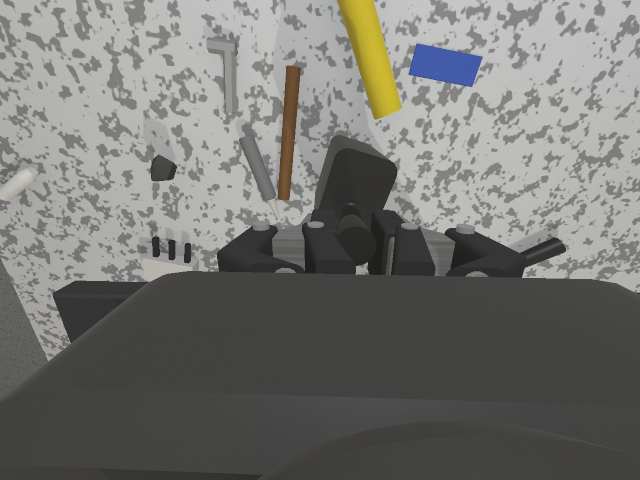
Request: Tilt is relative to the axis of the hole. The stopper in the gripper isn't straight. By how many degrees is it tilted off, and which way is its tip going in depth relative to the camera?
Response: 14°, tip away from the camera
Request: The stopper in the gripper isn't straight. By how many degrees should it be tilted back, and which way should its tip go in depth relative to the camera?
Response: 14°, tip toward the camera
